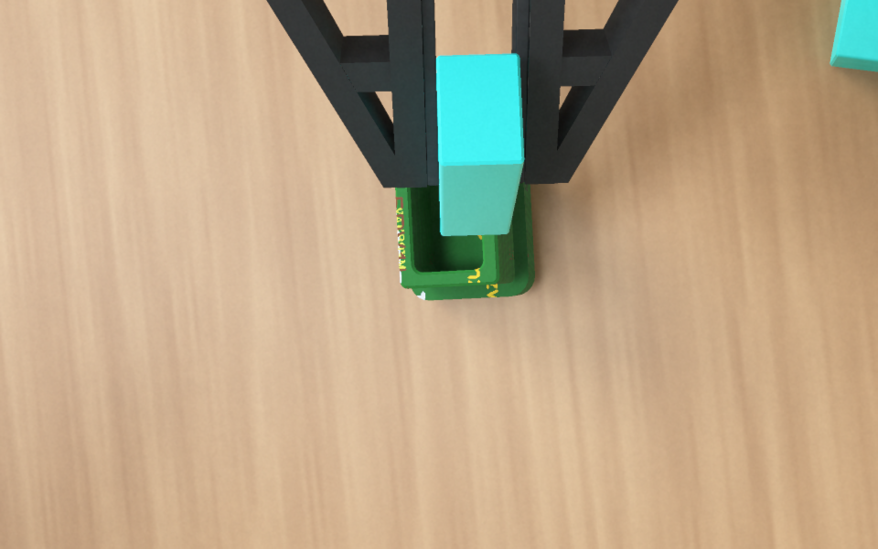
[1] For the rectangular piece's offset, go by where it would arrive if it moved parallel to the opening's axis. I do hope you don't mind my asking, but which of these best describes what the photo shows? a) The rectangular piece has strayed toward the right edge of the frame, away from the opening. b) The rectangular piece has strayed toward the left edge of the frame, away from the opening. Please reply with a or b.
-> a
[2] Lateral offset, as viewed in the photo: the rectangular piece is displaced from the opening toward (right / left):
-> Right
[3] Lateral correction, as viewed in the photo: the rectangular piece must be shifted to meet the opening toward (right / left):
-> Left
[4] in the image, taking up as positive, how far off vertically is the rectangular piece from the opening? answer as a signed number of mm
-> +3.4 mm
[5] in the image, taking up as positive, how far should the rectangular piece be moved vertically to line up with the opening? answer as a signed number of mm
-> -3.4 mm
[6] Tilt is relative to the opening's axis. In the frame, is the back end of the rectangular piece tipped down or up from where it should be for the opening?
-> up
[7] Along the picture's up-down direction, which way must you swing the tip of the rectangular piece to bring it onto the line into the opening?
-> Upward
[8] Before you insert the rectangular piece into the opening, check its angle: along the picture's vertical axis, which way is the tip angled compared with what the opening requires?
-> Down
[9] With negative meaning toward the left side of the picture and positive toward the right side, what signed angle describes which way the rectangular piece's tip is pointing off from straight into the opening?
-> -12.7°
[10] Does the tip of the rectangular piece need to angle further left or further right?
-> Further right
